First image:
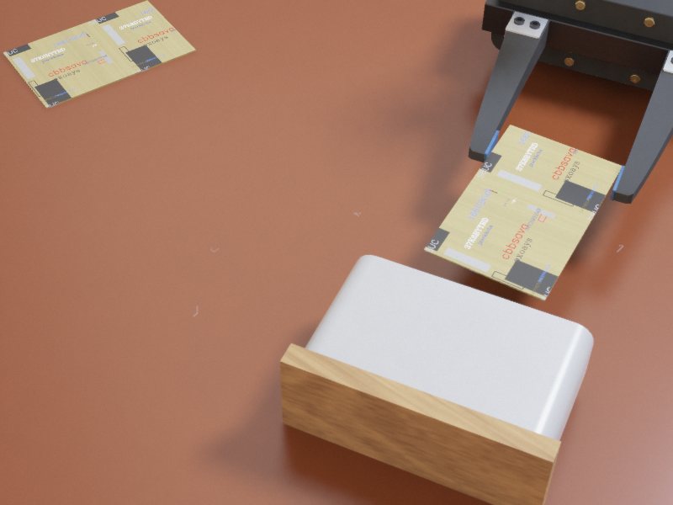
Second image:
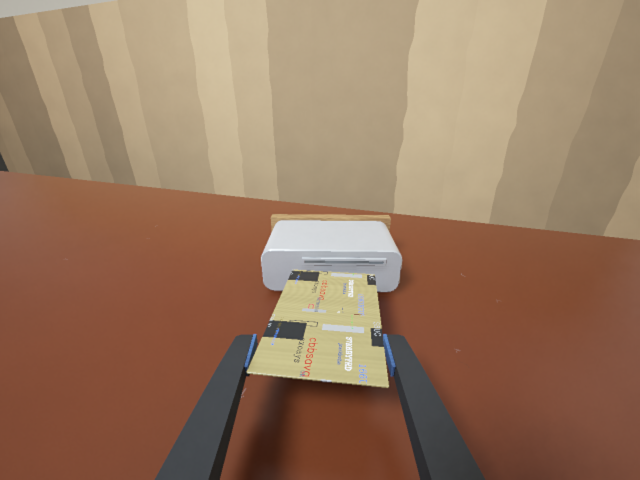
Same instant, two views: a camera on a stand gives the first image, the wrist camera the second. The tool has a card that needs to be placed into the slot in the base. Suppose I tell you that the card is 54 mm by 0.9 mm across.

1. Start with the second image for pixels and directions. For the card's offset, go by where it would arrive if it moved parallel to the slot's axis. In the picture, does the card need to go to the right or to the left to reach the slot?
It needs to go to the right.
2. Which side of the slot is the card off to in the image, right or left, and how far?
Left, 7.9 mm
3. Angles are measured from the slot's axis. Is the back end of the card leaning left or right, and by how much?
Left, 5.3°
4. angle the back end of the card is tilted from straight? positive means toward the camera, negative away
+3.5°
